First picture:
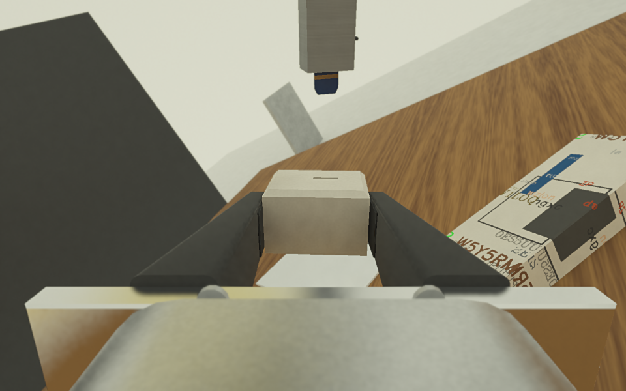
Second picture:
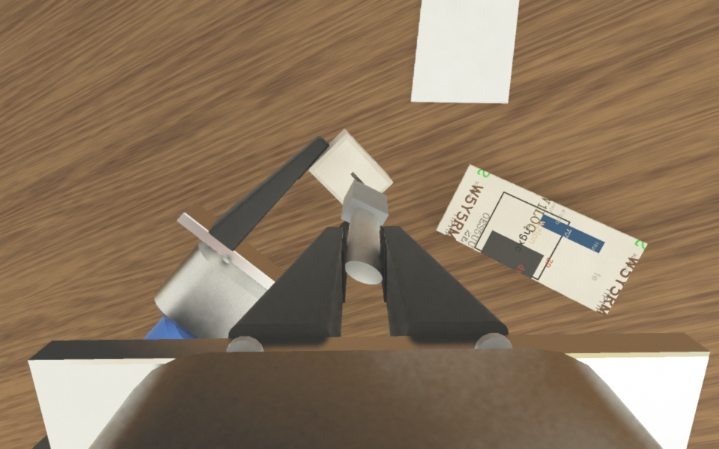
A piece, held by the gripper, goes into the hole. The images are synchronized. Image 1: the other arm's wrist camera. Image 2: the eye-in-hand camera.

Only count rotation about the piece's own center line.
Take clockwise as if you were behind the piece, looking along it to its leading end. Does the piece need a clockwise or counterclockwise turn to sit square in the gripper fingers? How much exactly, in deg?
counterclockwise, 28°

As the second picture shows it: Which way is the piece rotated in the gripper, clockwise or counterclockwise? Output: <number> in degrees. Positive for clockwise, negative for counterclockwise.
28

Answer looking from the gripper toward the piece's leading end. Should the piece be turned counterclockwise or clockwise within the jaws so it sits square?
counterclockwise

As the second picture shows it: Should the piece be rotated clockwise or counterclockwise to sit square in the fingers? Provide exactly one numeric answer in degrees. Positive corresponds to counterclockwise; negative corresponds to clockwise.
28
